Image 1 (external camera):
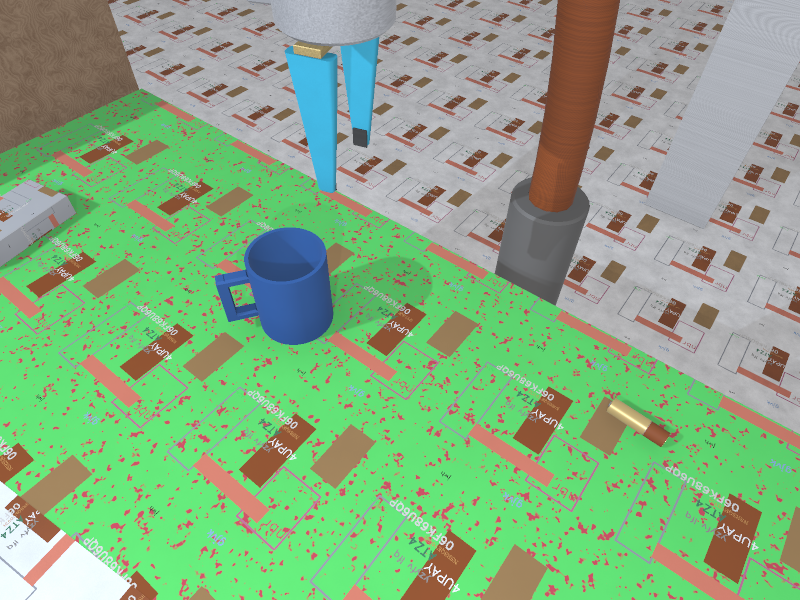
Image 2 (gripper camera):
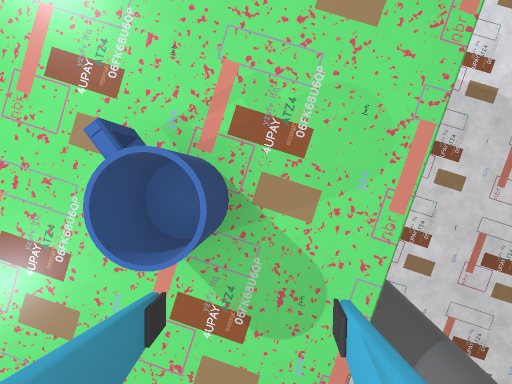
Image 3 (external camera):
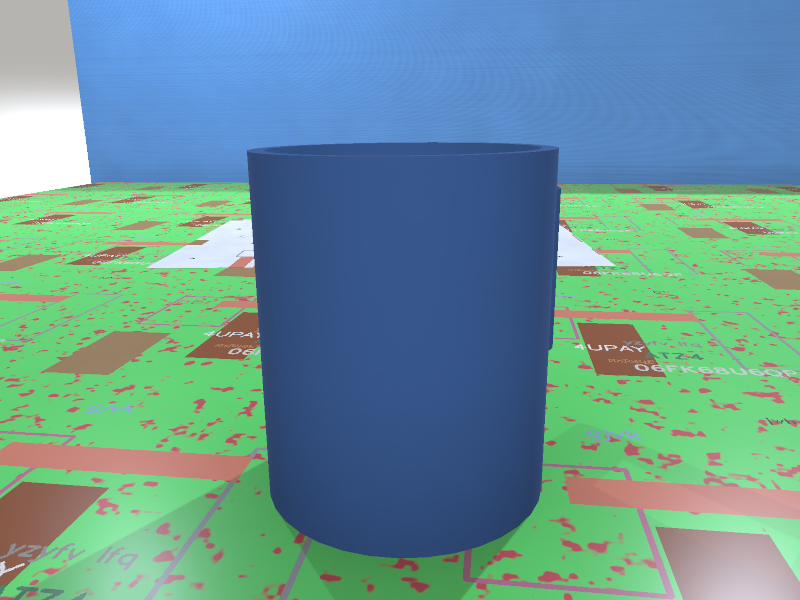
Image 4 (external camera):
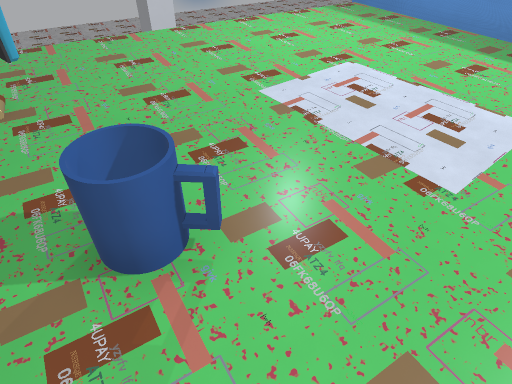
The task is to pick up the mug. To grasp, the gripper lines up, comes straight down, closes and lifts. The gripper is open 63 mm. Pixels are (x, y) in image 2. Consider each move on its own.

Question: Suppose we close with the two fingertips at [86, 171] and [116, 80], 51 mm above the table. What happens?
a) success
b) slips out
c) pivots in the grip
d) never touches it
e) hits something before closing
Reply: b

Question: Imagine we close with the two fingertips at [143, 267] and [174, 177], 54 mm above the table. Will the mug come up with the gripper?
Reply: Yes.

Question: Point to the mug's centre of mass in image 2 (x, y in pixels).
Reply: [165, 195]
